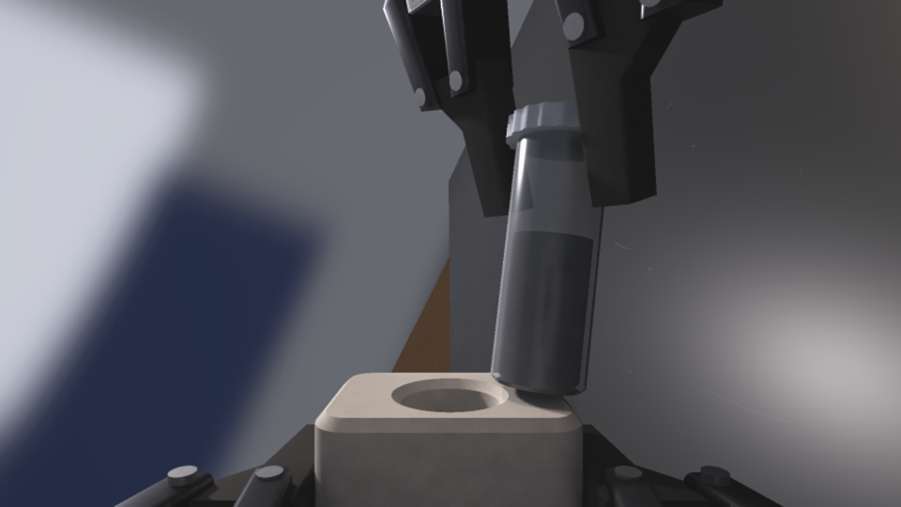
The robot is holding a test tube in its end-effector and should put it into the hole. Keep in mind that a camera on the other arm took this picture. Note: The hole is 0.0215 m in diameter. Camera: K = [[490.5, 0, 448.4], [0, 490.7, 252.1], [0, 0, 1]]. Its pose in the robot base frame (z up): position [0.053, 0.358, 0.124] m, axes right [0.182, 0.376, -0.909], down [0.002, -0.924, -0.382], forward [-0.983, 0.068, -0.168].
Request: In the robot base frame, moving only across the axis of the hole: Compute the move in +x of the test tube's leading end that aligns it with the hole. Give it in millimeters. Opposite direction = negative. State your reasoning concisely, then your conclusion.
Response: Move right ≈ -19.0 mm, along [0.27, 0.37, -0.89]
Move away from the camera ≈ -2.6 mm, along [-0.96, 0.10, -0.25]
x: -19.0 × 0.27 + -2.6 × -0.96 = -2.6 mm
So: -2.6
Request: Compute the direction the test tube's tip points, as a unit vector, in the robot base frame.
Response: [0.06, -0.97, -0.25]
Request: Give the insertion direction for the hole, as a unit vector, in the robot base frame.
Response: [0.00, -0.92, -0.38]
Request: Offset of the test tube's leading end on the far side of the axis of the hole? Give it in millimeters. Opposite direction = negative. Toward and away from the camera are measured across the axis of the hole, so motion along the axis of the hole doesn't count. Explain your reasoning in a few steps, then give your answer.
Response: Tip at (537, 385), hole at (449, 393)
Gap along the axis ≈ 1.5 mm
Pushed straight in, it lands at (537, 392)
Its miss has a component of 3.4 px away from the camera
Scale that way ≈ 1.31 px/mm
Offset = 3.4 / 1.31 = 2.6 mm
So: 2.6
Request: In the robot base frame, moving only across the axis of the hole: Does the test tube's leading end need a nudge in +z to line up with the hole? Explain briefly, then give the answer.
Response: Move right ≈ -19.0 mm, along [0.27, 0.37, -0.89]
Move away from the camera ≈ -2.6 mm, along [-0.96, 0.10, -0.25]
z: -19.0 × -0.89 + -2.6 × -0.25 = 17.6 mm
So: yes
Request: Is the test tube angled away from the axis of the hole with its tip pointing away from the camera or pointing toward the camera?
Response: toward
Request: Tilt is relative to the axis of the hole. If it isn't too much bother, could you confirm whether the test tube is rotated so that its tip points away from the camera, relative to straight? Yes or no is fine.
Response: No
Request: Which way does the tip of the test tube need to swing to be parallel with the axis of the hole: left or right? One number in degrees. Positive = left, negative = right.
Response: -7
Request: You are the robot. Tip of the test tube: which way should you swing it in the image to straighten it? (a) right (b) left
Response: a
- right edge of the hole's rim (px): (499, 394)
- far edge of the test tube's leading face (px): (533, 378)
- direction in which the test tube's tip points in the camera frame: [-0.12, 0.99, -0.08]
